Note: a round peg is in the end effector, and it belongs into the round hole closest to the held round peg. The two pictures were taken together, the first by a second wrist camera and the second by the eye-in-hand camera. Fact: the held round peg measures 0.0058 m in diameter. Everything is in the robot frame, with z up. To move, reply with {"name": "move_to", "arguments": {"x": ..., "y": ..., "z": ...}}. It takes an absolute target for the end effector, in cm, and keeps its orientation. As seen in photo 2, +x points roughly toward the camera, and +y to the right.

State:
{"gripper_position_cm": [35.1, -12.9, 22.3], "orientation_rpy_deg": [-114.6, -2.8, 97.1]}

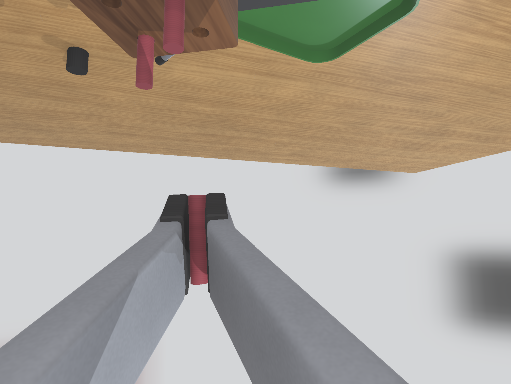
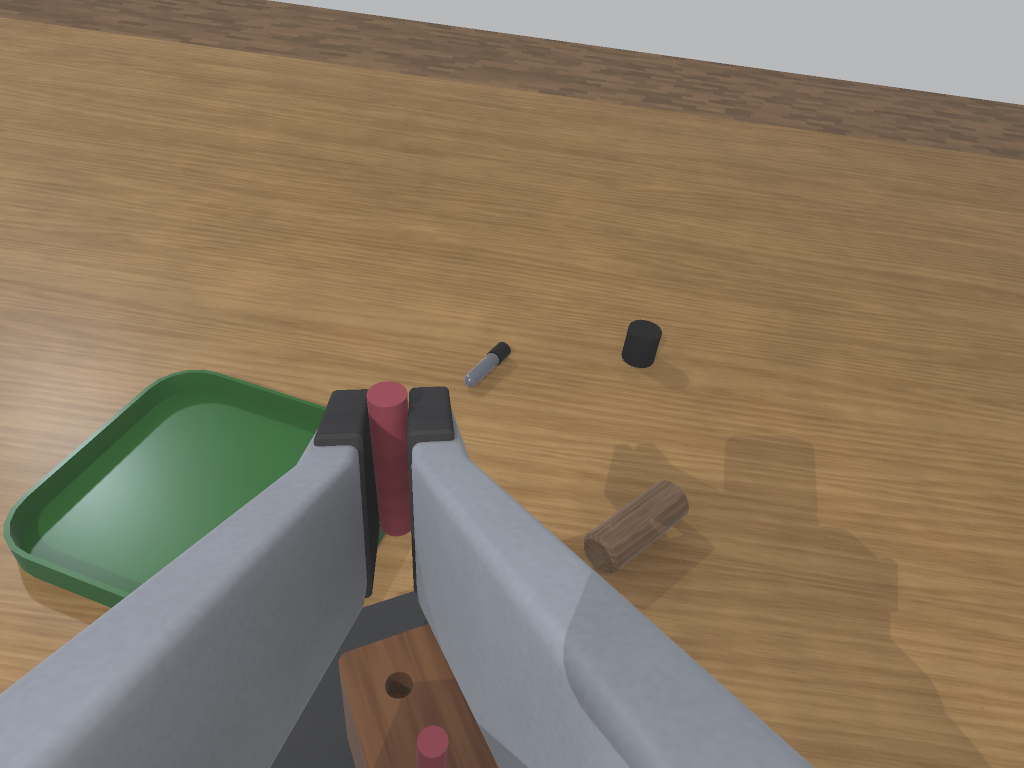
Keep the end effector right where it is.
{"name": "move_to", "arguments": {"x": 35.1, "y": -12.9, "z": 22.3}}
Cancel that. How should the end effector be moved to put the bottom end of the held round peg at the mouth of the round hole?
{"name": "move_to", "arguments": {"x": 35.1, "y": -12.9, "z": 16.5}}
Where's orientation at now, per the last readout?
[-114.6, -2.8, 97.1]
